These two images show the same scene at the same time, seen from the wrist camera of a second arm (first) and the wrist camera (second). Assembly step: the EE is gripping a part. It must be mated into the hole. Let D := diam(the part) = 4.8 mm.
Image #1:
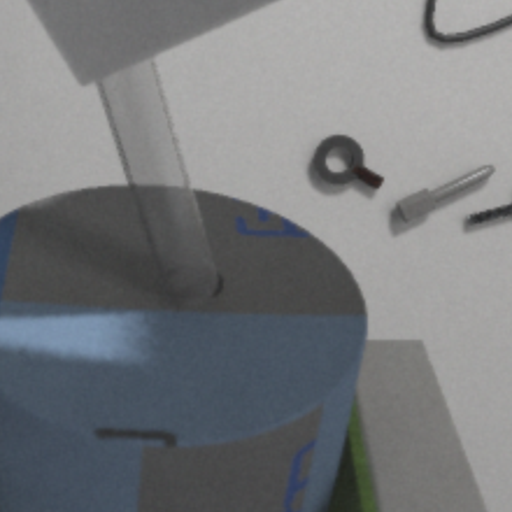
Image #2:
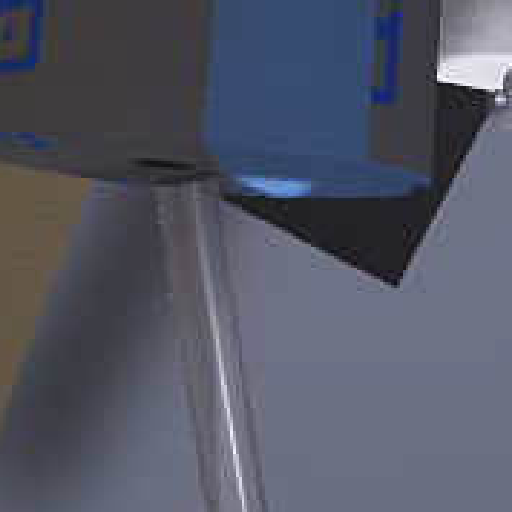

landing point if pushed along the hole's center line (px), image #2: (186, 166)
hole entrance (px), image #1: (193, 281)
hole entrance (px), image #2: (163, 164)
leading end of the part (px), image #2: (185, 179)
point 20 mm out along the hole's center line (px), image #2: (143, 423)

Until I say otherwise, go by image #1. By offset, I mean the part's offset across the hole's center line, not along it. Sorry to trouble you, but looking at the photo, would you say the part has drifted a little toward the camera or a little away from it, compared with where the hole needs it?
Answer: toward

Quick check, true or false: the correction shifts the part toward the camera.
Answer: False
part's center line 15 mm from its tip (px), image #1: (153, 163)
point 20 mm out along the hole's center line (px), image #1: (212, 86)

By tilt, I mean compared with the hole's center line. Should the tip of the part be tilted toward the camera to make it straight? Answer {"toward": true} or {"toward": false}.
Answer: {"toward": true}

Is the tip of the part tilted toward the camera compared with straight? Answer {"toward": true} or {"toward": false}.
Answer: {"toward": false}
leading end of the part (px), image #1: (190, 285)

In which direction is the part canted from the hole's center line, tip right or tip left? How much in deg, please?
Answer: 14.9° right
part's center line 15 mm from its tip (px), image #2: (213, 363)
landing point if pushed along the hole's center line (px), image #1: (190, 293)

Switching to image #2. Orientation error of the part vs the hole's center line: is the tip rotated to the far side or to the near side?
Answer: near side

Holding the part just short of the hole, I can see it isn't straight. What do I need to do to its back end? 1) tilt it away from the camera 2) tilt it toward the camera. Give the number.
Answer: 2
